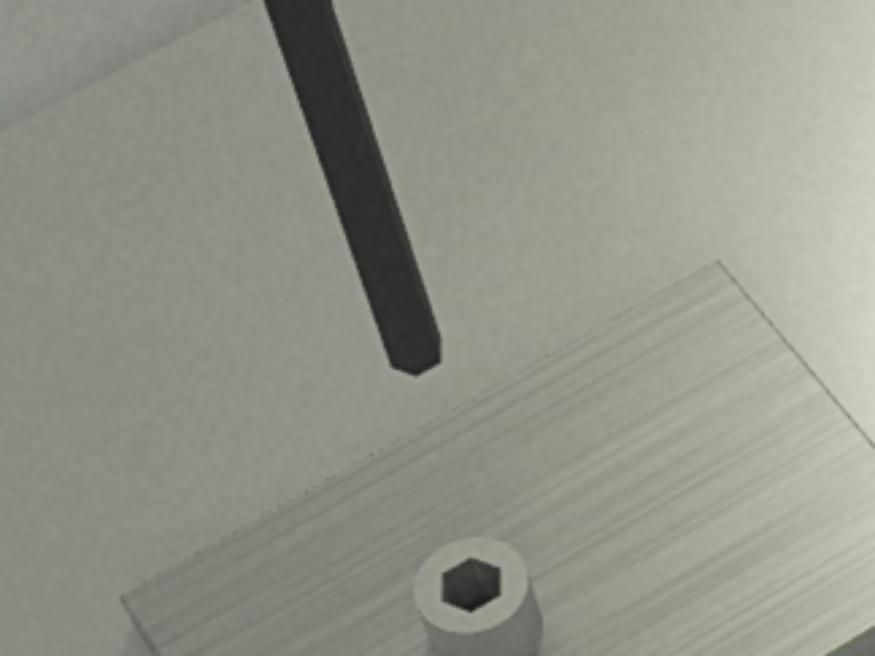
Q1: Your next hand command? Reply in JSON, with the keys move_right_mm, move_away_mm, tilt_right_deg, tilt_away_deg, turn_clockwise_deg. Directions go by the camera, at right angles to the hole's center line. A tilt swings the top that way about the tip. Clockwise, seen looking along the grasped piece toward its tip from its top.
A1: {"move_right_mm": -1.2, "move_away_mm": -2.0, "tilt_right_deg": 0, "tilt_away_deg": 0, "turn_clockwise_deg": 0}
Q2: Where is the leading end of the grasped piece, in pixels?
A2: (417, 355)
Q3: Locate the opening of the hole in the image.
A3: (471, 584)
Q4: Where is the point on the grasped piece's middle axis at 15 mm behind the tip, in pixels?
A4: (352, 162)
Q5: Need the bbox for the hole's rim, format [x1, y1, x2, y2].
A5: [441, 558, 500, 611]
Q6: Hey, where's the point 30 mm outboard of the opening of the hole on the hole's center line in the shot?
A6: (351, 236)
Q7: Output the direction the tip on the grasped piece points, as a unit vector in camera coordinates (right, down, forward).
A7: [0.05, 0.51, 0.86]
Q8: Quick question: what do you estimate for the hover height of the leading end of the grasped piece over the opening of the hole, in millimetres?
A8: 17.6 mm
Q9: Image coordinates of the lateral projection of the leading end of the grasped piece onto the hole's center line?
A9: (404, 391)
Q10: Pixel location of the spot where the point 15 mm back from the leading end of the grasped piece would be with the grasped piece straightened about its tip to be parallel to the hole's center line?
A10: (353, 164)
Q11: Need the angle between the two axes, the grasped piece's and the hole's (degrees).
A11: 0 degrees
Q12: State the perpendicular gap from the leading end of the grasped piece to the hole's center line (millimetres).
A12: 2.3 mm
